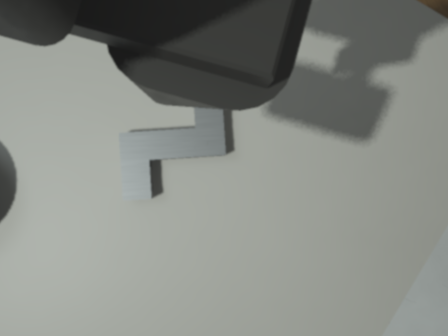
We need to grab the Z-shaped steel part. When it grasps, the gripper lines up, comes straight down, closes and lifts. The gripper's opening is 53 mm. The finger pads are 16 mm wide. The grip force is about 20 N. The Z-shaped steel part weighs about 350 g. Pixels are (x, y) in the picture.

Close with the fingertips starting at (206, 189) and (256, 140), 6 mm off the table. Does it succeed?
No
